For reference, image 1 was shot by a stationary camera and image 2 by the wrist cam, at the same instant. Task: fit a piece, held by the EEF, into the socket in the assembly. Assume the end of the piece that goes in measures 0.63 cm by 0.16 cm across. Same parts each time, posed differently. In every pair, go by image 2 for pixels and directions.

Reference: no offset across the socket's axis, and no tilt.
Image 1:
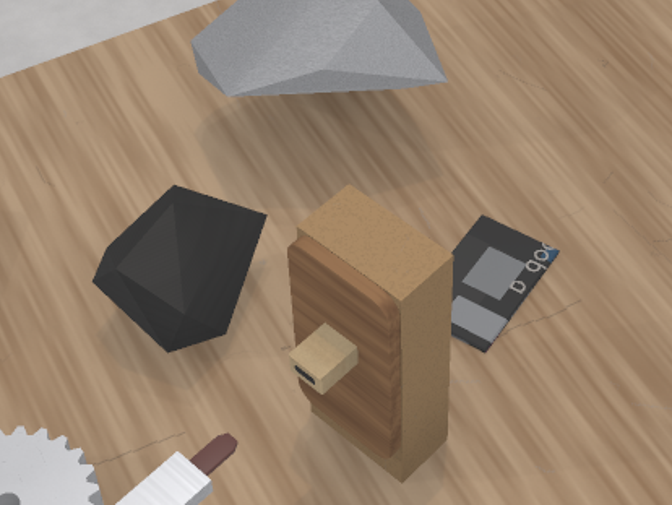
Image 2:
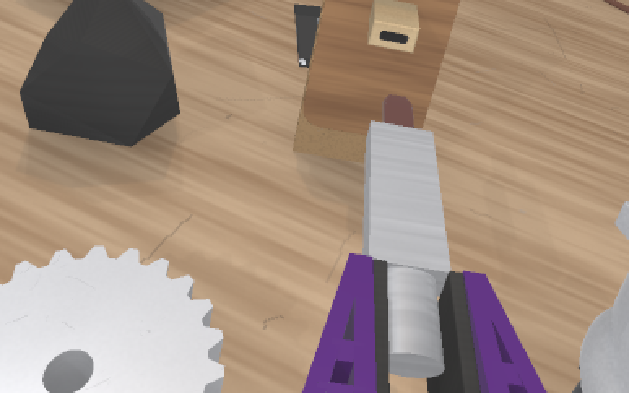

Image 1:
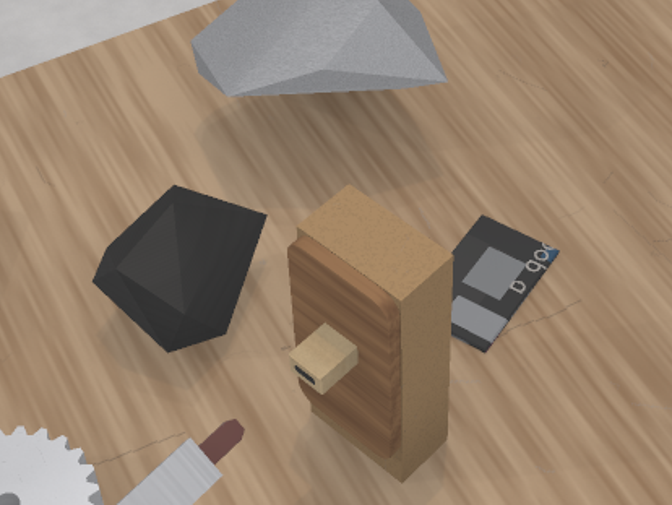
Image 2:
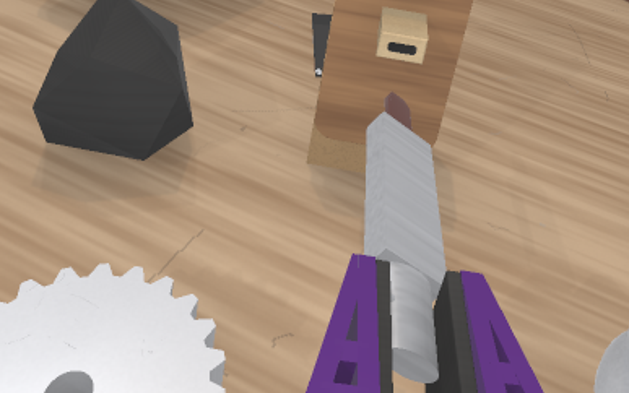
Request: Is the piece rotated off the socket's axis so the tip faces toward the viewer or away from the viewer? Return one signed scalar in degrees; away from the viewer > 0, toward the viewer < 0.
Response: 0
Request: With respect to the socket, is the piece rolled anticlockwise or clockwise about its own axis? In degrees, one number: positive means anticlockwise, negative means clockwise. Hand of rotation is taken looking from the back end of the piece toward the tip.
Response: -31
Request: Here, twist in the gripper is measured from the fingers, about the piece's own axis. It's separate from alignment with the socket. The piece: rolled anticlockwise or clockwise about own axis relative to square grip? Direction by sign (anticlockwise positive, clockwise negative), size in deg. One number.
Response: -29
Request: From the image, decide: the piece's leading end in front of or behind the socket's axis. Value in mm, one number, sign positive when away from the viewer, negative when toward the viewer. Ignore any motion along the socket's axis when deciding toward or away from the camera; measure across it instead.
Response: -1.0
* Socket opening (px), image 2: [402, 48]

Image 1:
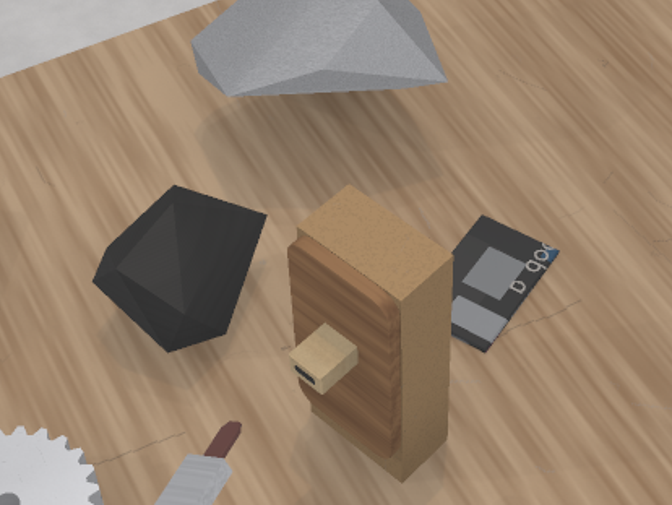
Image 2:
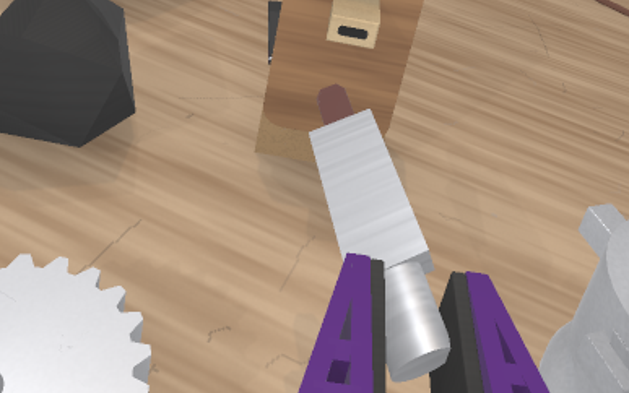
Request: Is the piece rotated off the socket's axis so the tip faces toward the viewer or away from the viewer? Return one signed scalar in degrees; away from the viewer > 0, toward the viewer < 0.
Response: -3
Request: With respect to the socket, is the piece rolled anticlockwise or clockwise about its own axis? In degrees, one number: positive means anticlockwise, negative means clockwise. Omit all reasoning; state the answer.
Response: +26
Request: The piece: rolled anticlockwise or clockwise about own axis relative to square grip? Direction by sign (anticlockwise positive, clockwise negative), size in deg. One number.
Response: +26
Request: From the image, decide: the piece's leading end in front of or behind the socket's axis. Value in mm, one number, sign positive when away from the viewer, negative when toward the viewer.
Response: +1.8
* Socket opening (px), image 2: [352, 32]

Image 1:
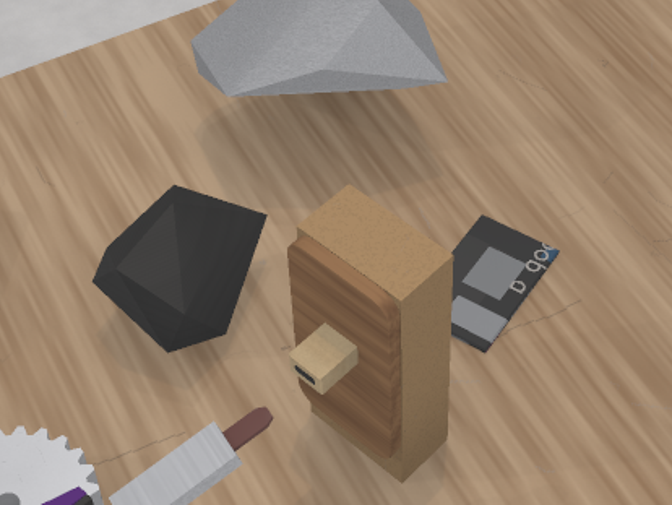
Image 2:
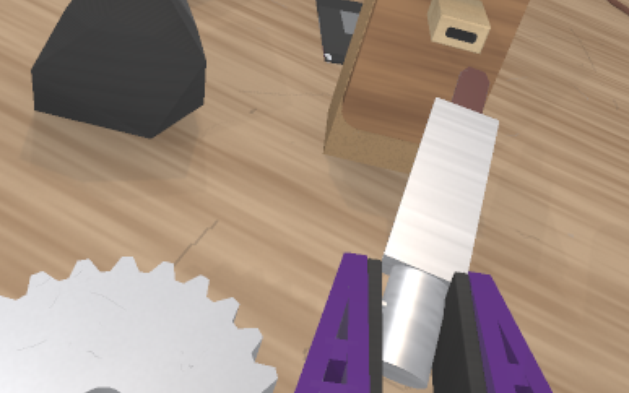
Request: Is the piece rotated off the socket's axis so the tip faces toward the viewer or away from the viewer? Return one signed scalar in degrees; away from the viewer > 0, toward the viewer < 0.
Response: -6
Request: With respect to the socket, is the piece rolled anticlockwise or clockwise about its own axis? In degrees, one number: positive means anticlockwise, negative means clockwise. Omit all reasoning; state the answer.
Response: +4
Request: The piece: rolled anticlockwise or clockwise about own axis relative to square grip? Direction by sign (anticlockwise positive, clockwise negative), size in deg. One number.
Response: +2
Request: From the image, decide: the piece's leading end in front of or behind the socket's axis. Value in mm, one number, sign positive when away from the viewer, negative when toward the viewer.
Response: +0.8
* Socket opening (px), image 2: [461, 35]
